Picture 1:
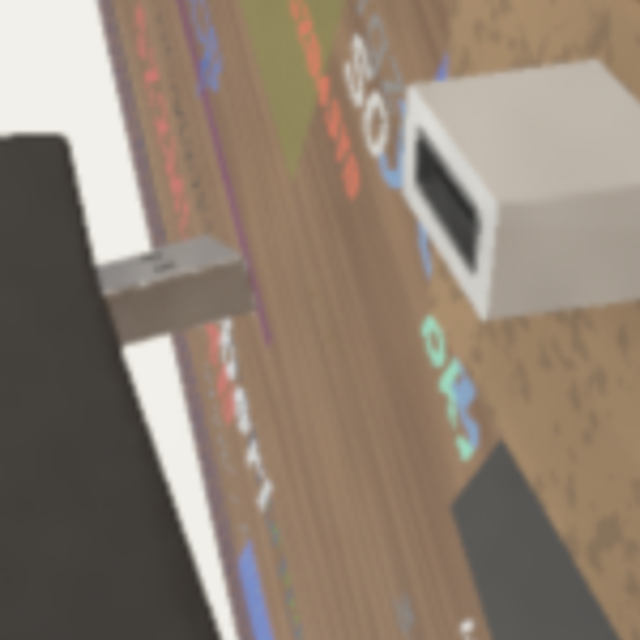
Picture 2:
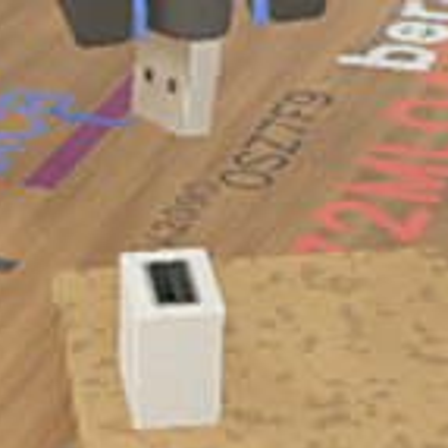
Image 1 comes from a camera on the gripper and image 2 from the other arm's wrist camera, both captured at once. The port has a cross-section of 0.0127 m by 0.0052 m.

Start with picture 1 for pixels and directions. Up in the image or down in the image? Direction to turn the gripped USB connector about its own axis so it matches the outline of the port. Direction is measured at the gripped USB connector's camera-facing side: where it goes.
down

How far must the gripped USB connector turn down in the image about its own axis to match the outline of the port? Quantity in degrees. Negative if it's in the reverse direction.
+27

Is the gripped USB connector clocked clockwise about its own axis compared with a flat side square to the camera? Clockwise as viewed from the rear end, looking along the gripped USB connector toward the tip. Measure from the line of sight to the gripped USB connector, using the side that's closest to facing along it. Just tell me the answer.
yes

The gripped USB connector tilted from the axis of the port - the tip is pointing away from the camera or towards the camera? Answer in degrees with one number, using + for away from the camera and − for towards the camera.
+1

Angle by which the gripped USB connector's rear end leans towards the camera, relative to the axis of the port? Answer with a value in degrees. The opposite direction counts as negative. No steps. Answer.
+1

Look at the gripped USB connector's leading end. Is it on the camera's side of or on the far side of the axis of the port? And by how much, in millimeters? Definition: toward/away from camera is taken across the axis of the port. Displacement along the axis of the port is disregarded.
camera's side, 5 mm

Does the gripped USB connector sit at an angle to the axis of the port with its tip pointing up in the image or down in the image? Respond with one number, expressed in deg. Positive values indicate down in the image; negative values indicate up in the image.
-7
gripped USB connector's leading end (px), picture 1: (233, 270)
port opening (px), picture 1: (445, 197)
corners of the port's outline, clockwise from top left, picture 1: (420, 132), (477, 215), (472, 267), (416, 181)
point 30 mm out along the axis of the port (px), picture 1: (90, 245)
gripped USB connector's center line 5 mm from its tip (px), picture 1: (173, 287)
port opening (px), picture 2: (170, 282)
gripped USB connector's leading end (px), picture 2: (169, 123)
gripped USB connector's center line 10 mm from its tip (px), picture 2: (178, 43)
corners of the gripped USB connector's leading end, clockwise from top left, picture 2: (129, 112), (157, 109), (210, 135), (182, 139)
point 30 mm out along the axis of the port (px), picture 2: (177, 57)
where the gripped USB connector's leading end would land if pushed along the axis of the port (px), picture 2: (165, 263)
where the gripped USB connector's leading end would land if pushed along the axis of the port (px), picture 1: (472, 238)
